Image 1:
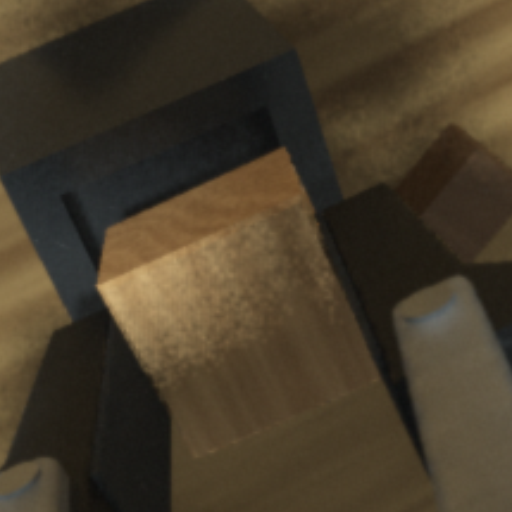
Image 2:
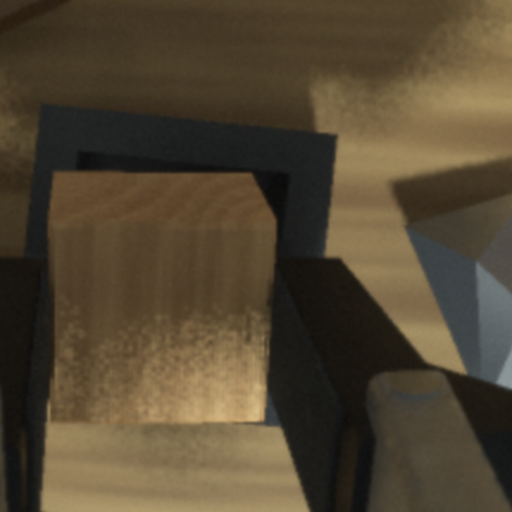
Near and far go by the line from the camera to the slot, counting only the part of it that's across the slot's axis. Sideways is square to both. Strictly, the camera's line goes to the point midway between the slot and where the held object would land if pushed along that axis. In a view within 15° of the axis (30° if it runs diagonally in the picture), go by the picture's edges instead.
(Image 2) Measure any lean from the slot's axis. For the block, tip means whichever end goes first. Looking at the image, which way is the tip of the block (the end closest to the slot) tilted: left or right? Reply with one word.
left
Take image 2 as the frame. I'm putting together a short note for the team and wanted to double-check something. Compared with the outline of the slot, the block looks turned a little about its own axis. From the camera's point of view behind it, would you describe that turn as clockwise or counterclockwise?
Counterclockwise
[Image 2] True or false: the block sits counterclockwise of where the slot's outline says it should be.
True.
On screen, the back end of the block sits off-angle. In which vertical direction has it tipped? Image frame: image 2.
Down
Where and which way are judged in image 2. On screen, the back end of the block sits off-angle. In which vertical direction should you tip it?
Up
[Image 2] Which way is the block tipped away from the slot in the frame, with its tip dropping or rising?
rising
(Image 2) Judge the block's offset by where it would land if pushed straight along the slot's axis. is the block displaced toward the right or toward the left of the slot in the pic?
toward the left
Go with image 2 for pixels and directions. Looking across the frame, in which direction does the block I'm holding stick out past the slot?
To the left.
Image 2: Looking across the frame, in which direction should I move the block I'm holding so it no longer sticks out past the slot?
To the right.
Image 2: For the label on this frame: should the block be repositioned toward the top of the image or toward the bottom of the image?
Bottom
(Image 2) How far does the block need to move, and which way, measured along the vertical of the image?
1.2 mm toward the bottom
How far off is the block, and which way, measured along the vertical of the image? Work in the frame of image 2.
1.2 mm toward the top
